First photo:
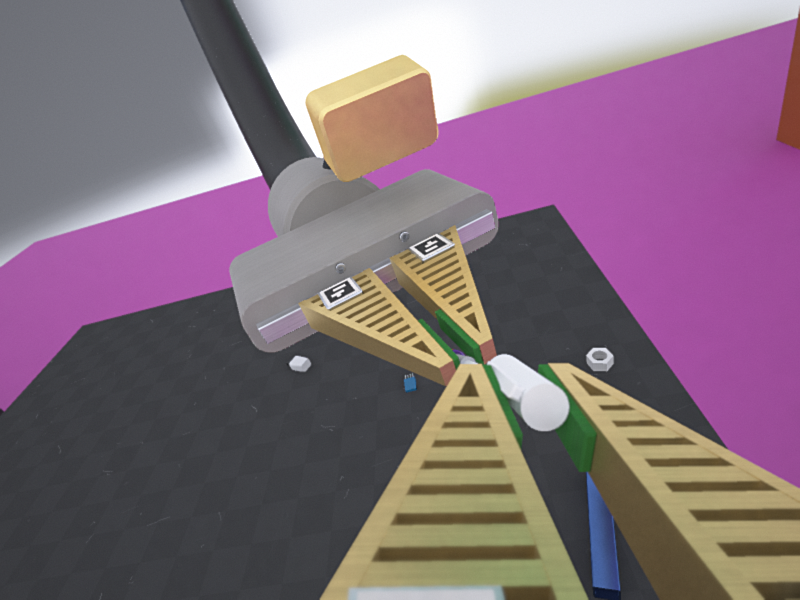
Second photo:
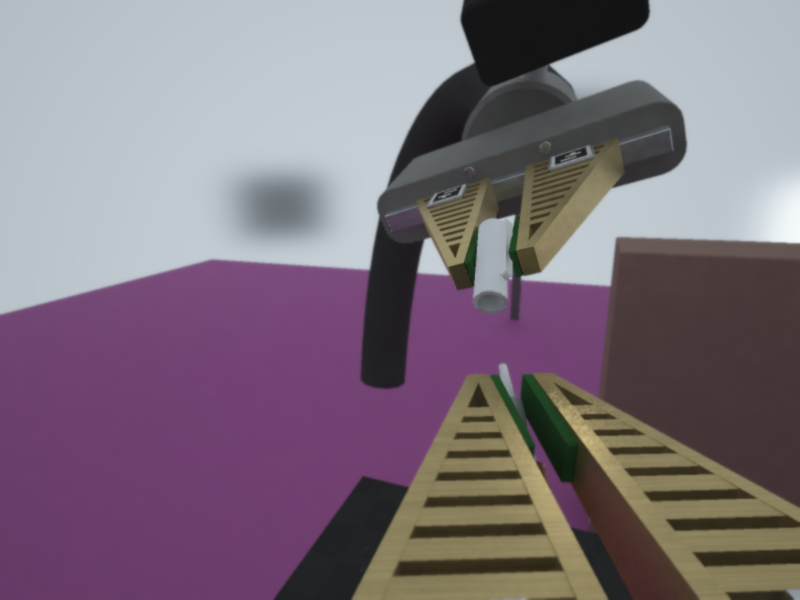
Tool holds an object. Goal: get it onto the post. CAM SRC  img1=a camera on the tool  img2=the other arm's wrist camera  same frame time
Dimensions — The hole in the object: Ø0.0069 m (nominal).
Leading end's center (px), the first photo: (503, 371)
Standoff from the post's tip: 21.0 mm
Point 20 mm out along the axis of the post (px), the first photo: (502, 371)
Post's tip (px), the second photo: (502, 365)
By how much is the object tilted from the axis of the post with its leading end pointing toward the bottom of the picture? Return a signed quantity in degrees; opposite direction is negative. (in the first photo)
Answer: -9
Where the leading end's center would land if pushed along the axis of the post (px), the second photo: (502, 365)
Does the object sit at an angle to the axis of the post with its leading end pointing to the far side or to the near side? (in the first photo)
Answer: Far side
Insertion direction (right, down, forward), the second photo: [0.03, 0.77, -0.64]
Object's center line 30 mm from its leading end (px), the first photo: (539, 402)
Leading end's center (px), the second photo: (490, 302)
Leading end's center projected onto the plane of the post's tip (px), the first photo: (478, 366)
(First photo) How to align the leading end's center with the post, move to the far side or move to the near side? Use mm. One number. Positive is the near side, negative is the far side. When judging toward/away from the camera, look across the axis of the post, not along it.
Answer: -0.1
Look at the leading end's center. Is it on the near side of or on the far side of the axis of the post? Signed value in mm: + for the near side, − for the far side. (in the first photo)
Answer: 0.1
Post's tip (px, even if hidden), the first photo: (478, 366)
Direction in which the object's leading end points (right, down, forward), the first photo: [-0.02, -0.06, 1.00]
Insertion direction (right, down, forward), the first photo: [-0.17, 0.08, 0.98]
